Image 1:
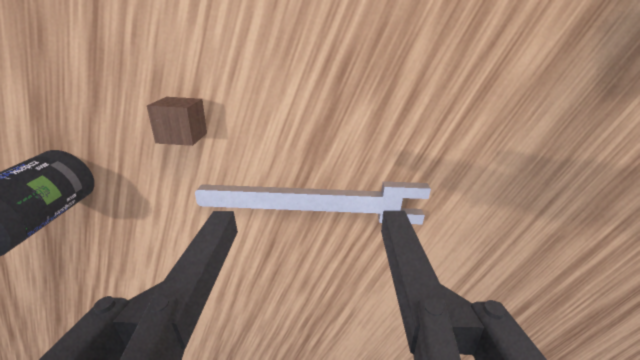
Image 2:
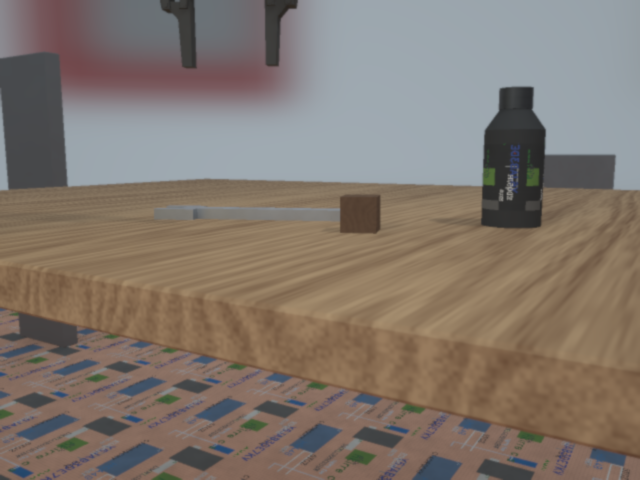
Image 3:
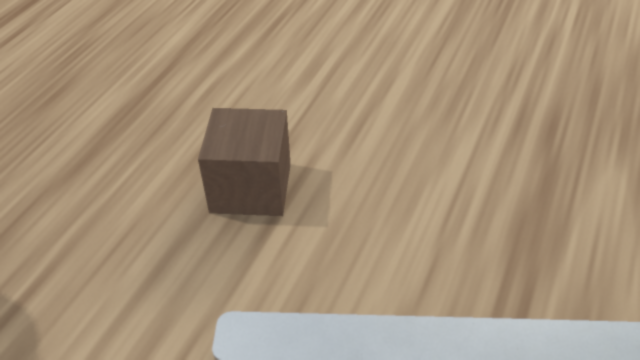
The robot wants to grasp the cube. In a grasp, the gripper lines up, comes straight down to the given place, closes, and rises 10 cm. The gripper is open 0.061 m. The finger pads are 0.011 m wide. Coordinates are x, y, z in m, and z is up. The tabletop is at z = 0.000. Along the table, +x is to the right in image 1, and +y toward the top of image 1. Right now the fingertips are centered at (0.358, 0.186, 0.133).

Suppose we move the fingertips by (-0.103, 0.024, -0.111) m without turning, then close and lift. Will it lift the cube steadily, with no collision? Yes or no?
No

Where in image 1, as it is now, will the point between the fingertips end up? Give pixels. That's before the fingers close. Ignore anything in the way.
(176, 99)

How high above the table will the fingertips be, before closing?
0.022 m

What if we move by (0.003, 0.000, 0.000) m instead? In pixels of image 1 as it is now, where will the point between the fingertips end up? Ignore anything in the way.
(316, 222)

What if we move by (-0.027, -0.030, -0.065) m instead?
(275, 199)

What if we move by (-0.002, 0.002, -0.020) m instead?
(306, 193)

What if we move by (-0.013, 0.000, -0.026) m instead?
(286, 190)
